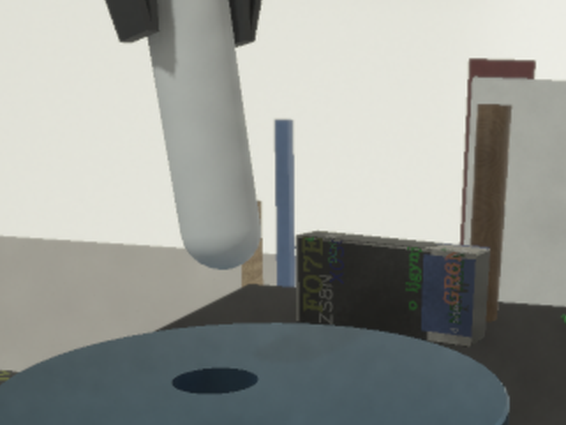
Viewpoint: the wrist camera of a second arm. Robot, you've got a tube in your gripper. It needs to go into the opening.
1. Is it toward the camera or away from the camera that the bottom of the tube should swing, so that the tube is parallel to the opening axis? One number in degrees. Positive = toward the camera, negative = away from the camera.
-3
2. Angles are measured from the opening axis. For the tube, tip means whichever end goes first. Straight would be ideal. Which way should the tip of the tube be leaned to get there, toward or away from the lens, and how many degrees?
Away from the lens, 3°
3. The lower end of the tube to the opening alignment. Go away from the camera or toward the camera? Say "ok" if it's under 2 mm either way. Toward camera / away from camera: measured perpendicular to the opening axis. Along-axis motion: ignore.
toward
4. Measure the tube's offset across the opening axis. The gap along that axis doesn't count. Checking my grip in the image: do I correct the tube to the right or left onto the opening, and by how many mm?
Left, 3.7 mm
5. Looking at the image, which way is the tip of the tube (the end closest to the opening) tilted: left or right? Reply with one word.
right
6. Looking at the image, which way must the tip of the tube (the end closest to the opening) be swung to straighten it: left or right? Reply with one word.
left
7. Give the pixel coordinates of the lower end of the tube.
(227, 268)
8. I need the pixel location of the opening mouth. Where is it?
(215, 380)
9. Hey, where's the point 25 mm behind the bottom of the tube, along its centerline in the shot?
(210, 163)
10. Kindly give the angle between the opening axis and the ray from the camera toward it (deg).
72°
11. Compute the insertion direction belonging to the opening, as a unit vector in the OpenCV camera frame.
[-0.04, 0.96, 0.28]
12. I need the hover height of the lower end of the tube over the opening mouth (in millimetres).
27.2 mm
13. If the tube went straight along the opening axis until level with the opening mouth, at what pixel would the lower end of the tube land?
(230, 374)
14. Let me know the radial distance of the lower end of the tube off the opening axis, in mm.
5.5 mm
